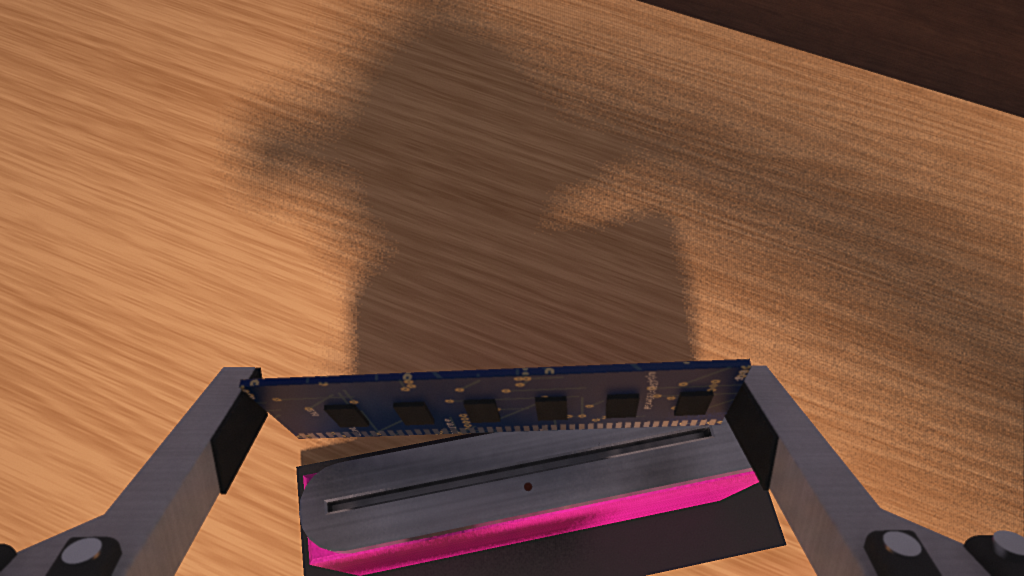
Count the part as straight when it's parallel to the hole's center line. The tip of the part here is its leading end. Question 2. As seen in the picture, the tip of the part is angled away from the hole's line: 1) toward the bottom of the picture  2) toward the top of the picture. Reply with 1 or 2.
1

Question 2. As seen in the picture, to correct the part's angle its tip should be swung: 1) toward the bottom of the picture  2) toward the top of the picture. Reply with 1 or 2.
2

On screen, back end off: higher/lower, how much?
Higher, 5°

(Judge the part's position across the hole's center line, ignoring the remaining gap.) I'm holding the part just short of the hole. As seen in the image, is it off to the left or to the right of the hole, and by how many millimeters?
To the left, 4.8 mm

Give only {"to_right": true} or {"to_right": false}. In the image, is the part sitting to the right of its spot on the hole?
{"to_right": false}

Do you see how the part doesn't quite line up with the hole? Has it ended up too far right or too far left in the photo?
It's ended up too far left.

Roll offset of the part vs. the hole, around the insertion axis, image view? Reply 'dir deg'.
cw 11

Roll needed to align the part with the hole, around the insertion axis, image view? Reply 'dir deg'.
ccw 11

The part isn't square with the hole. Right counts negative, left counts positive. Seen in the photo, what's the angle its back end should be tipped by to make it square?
-6°

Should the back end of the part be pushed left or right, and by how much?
Right, 6°

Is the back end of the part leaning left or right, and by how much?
Left, 6°

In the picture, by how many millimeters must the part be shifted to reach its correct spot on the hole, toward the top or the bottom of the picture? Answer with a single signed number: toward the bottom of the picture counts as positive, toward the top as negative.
+5.6 mm
